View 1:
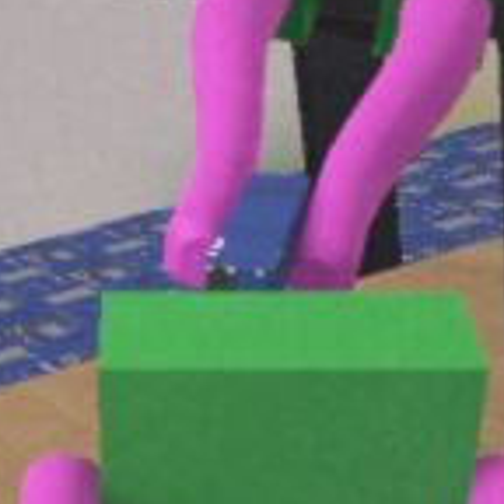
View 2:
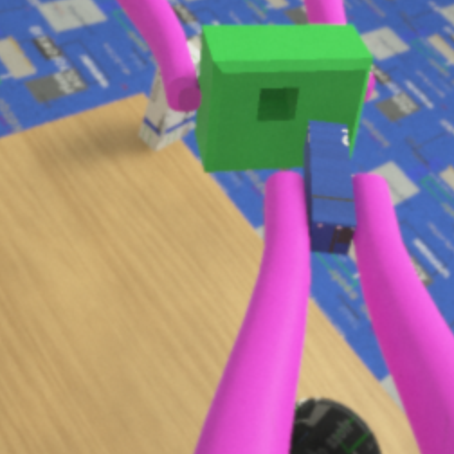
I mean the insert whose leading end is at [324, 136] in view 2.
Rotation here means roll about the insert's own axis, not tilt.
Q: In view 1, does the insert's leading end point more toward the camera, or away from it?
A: Toward
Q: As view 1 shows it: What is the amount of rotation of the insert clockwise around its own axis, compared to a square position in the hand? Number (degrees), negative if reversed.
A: -6
